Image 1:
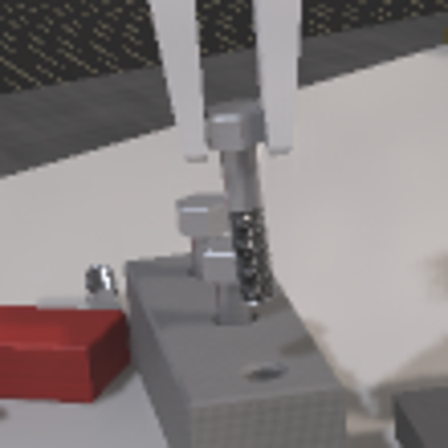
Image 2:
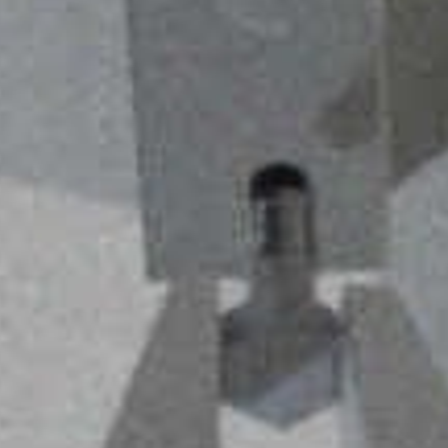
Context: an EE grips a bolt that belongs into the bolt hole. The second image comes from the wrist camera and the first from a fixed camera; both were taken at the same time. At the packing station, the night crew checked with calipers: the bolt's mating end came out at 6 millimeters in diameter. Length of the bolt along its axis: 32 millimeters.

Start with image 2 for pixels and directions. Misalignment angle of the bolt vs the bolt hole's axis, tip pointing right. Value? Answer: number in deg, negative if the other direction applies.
3
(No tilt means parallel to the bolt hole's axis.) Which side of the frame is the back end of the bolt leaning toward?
Left
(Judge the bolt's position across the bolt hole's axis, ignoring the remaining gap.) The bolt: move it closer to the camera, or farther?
Farther
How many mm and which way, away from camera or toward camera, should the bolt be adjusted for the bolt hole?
2 mm away from the camera.
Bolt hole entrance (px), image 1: (263, 371)
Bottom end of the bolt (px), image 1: (257, 297)
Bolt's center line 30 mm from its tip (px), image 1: (233, 120)
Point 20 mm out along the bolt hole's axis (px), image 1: (254, 253)
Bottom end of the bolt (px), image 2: (285, 217)
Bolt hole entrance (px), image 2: (278, 193)
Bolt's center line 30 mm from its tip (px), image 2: (279, 363)
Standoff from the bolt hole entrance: 12 mm
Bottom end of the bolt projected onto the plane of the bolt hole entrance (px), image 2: (280, 173)
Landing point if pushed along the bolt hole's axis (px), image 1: (262, 365)
